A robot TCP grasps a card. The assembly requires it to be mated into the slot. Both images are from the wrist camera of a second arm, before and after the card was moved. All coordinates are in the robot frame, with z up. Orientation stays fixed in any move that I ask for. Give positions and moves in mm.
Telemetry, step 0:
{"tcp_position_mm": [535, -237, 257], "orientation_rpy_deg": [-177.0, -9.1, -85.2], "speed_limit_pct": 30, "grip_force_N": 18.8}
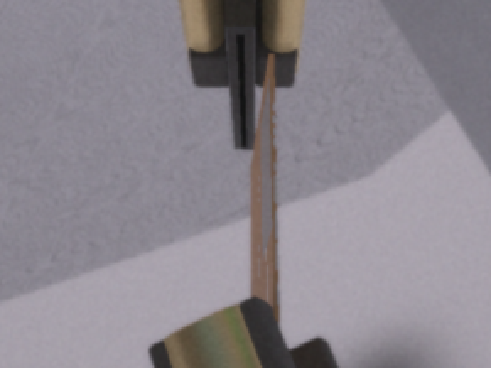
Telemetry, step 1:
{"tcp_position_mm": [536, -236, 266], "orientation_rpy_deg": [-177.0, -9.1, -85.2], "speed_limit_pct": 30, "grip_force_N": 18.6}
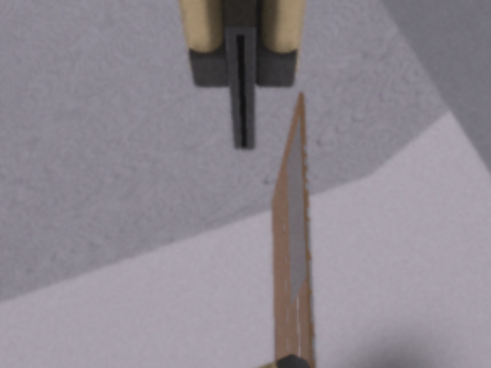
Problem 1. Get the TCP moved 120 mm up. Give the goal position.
[536, -236, 386]
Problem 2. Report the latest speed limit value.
30%
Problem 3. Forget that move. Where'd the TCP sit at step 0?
[535, -237, 257]
